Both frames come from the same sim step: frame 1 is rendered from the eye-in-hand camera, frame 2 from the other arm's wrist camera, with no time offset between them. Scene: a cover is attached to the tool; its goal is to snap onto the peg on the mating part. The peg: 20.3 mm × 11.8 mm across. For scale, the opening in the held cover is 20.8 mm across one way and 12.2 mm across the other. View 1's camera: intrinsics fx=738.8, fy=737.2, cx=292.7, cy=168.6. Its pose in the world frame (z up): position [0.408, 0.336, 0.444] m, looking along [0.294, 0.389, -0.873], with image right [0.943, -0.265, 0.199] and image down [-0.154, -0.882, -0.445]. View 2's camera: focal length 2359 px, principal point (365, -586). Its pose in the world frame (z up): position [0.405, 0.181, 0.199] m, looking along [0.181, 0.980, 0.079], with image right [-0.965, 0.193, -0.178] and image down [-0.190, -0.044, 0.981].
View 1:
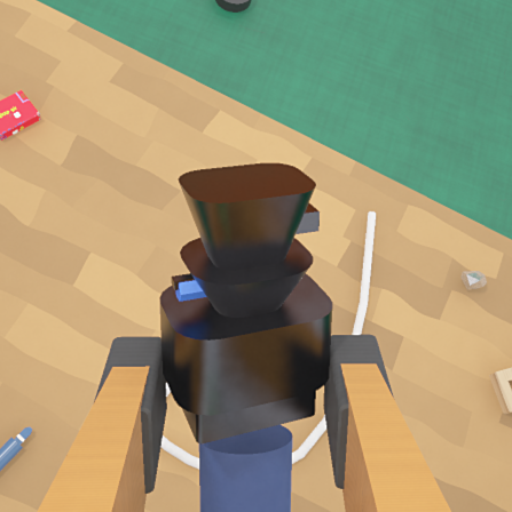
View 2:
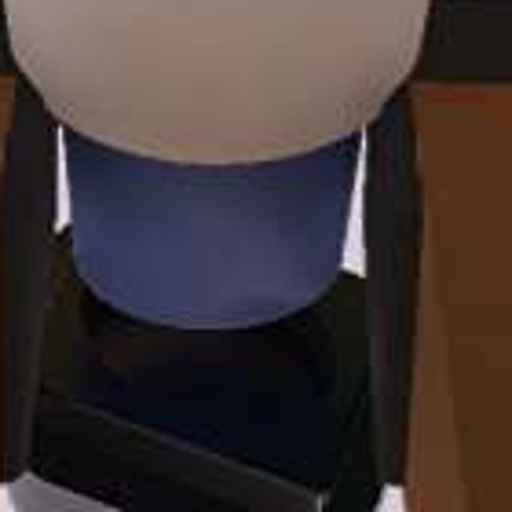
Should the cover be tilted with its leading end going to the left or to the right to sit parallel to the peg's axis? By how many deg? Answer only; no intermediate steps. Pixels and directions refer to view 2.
0.1° left

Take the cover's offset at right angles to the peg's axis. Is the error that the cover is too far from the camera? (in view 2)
No

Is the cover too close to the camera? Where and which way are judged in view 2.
Yes.

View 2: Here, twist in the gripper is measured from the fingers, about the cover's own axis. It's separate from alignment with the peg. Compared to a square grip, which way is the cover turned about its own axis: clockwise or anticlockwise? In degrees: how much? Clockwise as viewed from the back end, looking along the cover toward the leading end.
19.4° anticlockwise

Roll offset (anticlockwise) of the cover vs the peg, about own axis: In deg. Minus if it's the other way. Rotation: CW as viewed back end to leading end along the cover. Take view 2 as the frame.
19.4

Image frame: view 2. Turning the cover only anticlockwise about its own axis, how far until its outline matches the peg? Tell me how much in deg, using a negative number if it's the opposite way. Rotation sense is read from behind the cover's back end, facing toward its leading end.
-19.4

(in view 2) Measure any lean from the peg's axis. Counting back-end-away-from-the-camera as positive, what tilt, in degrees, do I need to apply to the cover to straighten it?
2.1 degrees

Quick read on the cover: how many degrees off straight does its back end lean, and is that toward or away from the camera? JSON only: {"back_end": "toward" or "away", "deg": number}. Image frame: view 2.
{"back_end": "toward", "deg": 2.1}

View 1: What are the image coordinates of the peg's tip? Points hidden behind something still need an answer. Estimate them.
(245, 436)

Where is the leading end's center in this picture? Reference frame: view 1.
(245, 406)

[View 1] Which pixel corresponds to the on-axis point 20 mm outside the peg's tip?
(246, 354)

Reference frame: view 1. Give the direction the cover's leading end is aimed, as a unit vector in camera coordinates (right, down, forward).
[-0.03, 0.95, 0.32]

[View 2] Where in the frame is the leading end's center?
(208, 334)

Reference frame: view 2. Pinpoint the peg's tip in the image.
(209, 249)

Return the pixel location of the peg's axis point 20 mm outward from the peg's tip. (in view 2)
(206, 334)

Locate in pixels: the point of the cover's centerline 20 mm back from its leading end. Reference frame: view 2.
(205, 419)

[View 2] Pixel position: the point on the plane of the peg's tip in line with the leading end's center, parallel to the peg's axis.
(209, 292)

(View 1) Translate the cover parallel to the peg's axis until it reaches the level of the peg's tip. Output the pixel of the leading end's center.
(245, 446)
